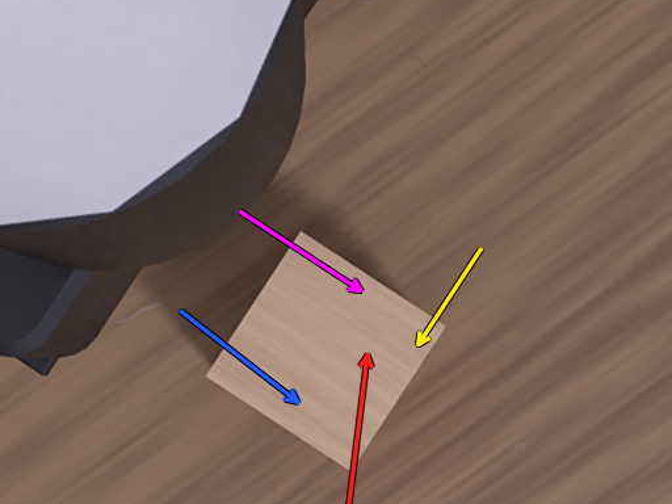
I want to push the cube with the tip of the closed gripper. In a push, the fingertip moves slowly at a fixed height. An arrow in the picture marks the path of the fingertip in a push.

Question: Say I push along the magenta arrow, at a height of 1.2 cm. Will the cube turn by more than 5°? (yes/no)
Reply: yes
